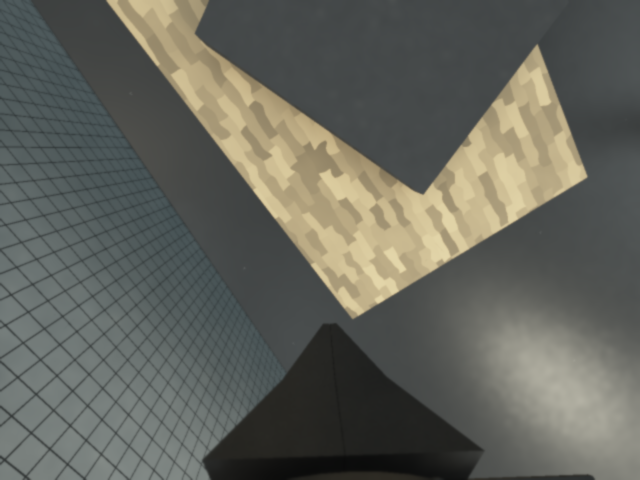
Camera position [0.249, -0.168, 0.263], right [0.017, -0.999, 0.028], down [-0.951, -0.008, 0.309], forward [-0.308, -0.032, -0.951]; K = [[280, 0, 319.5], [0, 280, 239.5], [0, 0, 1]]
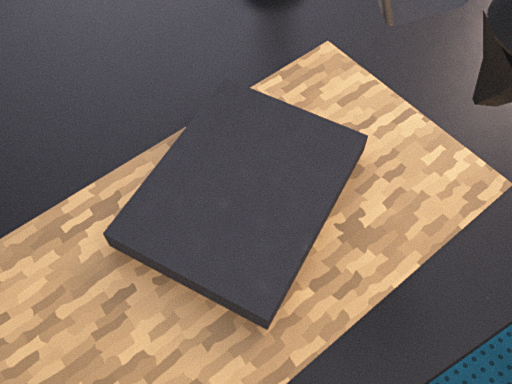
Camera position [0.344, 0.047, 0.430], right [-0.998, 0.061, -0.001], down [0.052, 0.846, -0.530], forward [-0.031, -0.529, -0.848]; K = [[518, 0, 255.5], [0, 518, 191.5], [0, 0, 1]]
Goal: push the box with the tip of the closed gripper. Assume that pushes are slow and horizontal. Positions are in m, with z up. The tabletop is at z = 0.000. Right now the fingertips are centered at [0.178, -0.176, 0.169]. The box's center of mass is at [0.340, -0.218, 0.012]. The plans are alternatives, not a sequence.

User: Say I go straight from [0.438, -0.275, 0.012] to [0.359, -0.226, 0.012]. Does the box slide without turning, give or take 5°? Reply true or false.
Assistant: true

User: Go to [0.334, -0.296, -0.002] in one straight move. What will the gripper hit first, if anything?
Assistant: The box

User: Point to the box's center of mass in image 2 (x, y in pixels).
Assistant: [243, 188]
